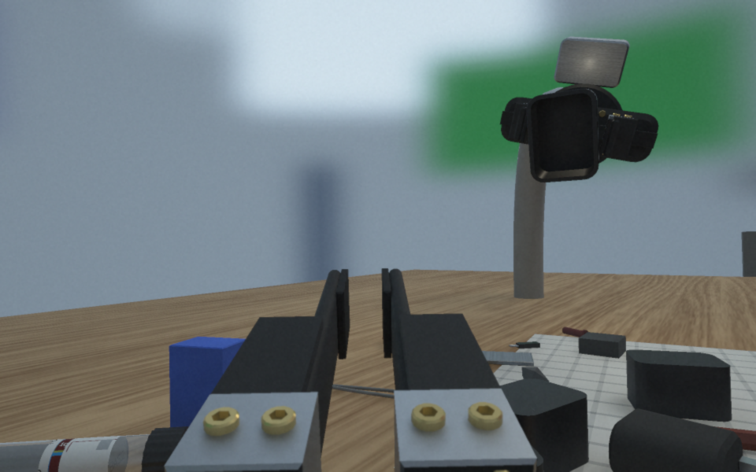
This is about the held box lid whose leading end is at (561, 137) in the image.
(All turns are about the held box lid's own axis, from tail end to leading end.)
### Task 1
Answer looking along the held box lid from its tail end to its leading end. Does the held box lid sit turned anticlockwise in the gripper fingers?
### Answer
No

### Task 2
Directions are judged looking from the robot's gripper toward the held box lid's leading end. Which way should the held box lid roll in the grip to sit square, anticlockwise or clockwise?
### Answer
Anticlockwise

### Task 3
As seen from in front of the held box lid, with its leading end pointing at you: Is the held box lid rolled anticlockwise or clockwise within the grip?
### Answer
Anticlockwise
